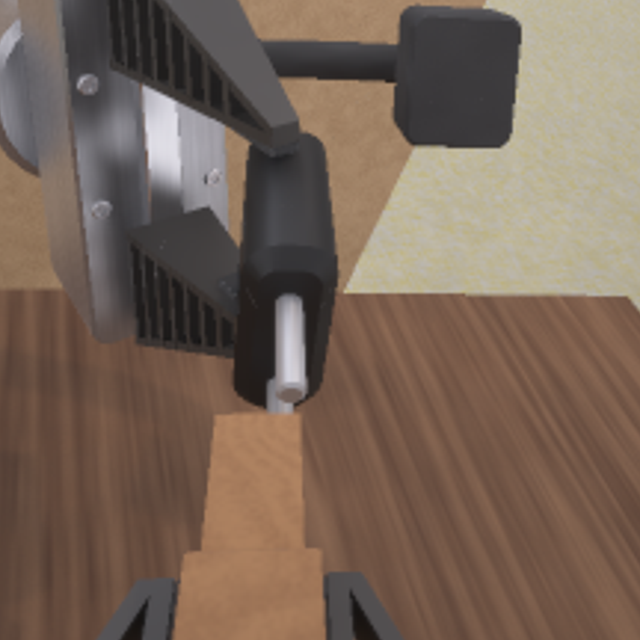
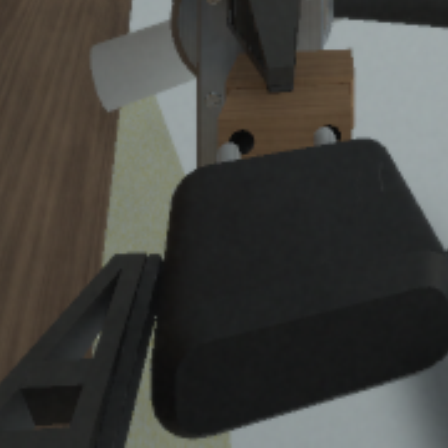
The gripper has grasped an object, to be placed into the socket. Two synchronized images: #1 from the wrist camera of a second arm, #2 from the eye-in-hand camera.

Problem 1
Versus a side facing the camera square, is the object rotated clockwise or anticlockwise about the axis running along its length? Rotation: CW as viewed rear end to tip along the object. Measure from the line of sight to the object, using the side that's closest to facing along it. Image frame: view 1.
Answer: Anticlockwise
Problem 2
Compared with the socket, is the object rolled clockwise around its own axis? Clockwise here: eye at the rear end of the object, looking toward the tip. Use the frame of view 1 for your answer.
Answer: No
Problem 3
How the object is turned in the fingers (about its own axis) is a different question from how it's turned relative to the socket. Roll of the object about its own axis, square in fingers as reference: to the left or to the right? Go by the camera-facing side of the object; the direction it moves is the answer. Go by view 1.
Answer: Right
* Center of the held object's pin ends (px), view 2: (276, 144)
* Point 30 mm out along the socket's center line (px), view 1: (259, 350)
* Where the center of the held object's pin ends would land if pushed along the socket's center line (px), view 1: (286, 509)
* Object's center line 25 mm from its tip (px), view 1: (283, 310)
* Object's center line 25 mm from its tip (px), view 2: (290, 211)
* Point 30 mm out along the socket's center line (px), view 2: (273, 214)
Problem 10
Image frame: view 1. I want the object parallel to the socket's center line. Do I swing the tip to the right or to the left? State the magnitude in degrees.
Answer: 1° left
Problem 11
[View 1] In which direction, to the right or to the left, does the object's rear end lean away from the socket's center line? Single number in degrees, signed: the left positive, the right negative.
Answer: +1
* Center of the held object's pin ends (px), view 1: (285, 439)
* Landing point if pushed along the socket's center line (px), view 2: (280, 120)
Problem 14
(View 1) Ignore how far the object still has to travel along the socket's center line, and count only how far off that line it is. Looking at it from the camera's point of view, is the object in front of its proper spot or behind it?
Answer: behind
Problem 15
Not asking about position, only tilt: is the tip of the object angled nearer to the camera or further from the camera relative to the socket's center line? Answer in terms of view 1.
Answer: Further
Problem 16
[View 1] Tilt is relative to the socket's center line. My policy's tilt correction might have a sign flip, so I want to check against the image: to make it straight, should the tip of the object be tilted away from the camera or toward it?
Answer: The tip should be tilted toward the camera.
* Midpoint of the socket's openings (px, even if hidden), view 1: (254, 504)
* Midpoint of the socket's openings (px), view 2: (285, 139)
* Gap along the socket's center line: 11.8 mm
